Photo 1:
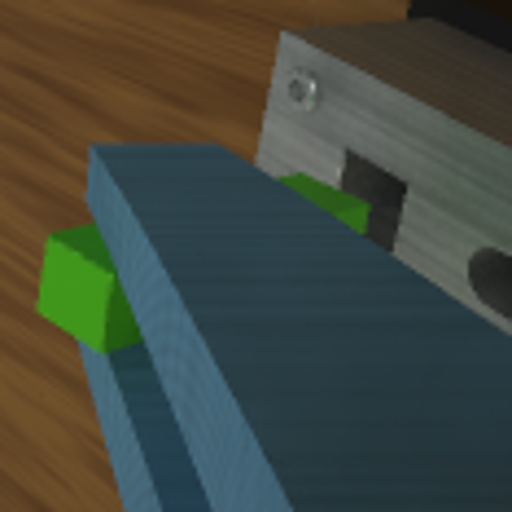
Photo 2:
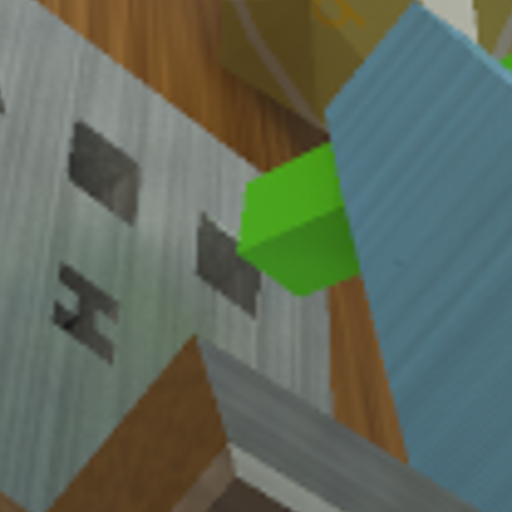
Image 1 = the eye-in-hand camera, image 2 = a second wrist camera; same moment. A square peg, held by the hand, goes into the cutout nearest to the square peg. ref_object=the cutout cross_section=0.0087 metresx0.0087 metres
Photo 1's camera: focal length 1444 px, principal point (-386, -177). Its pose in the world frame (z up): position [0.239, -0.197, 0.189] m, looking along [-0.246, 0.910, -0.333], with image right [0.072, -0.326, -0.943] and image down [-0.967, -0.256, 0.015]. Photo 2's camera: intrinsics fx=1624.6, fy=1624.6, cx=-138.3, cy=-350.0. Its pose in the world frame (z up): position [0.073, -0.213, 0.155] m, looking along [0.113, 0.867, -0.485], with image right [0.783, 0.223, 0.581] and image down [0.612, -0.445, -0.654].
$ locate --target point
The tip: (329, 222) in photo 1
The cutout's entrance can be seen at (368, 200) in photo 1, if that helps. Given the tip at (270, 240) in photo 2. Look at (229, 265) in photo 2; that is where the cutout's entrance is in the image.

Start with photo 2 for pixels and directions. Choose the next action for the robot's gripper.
Swing the square peg's tail end 7 deg toward the top of the picture and 8 deg away from the viewer, pivoting on its tip. Turn it 3 deg clockwise, as seen from its tail end. Shift the square peg 2.0 mm away from the viewer. Then push it straight in.
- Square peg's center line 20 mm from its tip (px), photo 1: (212, 254)
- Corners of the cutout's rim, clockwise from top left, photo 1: (345, 148), (406, 184), (391, 254), (331, 215)
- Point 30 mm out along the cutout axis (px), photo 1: (155, 228)
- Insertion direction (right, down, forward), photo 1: [0.94, -0.02, 0.33]
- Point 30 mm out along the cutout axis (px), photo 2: (443, 120)
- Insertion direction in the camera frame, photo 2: [-0.58, 0.65, 0.49]
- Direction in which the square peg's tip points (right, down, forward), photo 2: [-0.55, 0.55, 0.63]
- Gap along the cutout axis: 7.2 mm
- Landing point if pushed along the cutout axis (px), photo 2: (222, 273)
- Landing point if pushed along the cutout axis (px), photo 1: (378, 215)
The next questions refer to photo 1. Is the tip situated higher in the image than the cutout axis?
No
